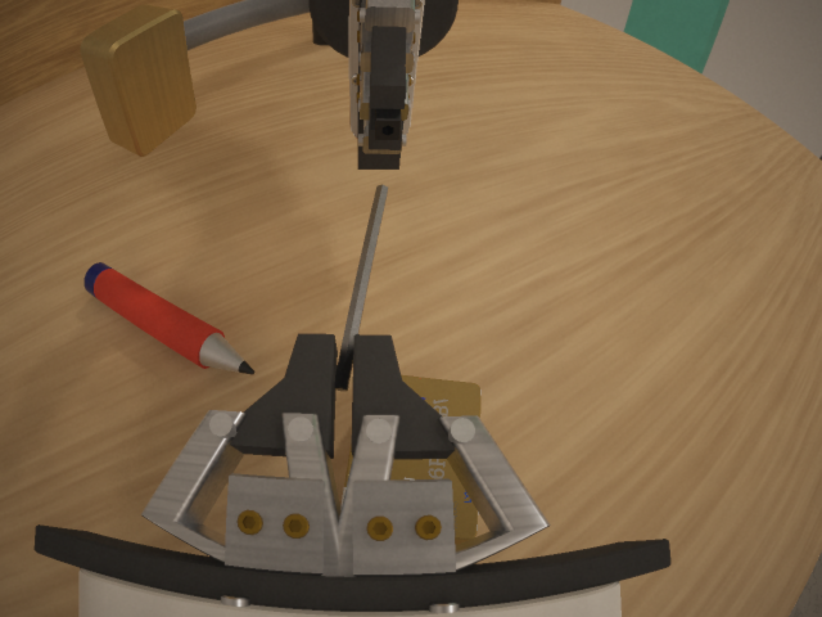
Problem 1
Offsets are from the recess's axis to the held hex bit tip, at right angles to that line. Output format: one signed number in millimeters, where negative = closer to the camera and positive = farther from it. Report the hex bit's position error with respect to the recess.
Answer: 7

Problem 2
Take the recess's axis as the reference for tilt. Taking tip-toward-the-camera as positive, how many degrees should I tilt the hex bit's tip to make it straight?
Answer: -6 degrees

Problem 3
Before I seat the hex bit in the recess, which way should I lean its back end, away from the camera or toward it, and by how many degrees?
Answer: Toward the camera, by 6 degrees.

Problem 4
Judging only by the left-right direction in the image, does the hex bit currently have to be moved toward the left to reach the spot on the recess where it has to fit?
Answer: No

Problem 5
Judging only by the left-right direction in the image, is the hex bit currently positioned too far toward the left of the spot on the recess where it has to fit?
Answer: Yes

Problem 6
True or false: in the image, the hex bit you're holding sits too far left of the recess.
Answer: True

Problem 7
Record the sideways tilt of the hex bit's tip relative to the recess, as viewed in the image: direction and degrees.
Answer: Right, 11°

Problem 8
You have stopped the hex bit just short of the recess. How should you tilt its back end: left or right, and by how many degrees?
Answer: Right, 11°
